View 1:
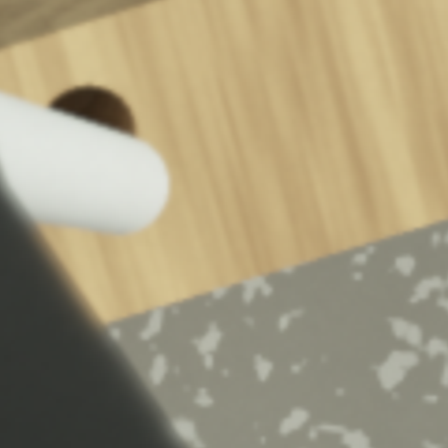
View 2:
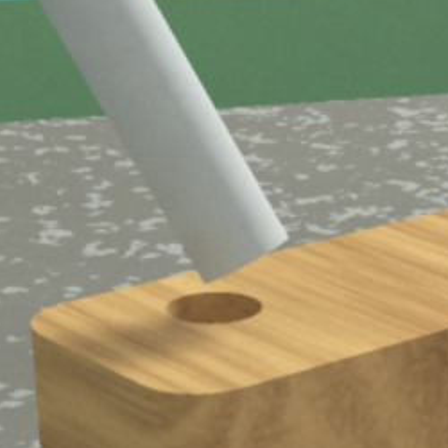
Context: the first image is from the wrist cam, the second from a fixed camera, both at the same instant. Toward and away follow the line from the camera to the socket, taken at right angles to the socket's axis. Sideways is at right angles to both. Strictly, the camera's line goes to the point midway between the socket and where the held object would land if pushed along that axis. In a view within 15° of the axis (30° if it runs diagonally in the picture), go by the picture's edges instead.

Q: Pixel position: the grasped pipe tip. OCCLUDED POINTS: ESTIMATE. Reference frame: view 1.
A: (119, 185)
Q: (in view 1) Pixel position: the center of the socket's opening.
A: (86, 132)
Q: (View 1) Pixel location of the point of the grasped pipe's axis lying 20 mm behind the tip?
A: (63, 171)
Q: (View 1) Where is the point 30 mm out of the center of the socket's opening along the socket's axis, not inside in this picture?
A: (142, 229)
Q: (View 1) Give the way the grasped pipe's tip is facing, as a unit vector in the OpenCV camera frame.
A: [0.39, 0.07, 0.92]
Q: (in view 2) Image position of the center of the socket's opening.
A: (214, 307)
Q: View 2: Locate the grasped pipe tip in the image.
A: (246, 260)
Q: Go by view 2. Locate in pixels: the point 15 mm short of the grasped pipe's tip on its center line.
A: (164, 119)
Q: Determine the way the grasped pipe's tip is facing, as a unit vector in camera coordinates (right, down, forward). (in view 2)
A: [0.46, 0.85, 0.25]
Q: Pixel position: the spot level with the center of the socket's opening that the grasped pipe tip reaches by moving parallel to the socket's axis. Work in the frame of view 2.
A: (248, 316)
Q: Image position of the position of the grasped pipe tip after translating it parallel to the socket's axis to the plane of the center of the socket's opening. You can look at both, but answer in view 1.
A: (109, 168)
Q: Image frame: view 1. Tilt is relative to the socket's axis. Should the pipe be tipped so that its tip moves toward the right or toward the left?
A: Its tip should move toward the left.
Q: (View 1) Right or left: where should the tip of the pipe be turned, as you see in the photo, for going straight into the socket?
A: left
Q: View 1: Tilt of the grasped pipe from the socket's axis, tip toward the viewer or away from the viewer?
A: Away
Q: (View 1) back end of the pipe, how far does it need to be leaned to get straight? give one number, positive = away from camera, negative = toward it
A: +28.6°
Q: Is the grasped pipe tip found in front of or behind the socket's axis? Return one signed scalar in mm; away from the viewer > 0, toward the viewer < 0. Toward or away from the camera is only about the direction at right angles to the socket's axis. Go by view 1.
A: 4.2
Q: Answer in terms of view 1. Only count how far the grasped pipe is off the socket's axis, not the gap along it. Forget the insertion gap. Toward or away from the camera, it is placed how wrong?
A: Too far away from the camera
